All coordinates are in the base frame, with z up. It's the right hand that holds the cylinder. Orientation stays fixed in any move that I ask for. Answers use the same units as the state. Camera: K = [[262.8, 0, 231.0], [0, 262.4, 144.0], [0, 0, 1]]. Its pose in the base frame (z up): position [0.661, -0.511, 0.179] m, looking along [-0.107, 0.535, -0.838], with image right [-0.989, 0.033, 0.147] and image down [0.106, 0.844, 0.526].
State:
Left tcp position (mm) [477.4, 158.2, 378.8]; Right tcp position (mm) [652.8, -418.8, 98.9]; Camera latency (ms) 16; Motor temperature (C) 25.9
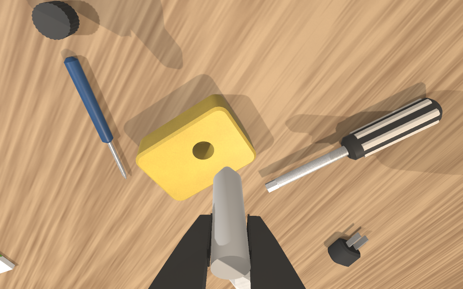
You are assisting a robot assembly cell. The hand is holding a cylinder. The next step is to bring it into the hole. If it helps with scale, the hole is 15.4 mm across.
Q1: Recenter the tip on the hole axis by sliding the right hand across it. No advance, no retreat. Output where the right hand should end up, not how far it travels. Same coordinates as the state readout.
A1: [664.7, -408.2, 98.9]

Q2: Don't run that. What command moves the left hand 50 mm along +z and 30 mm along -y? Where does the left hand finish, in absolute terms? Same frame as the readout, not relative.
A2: [477.4, 128.2, 428.8]

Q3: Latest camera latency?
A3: 16 ms
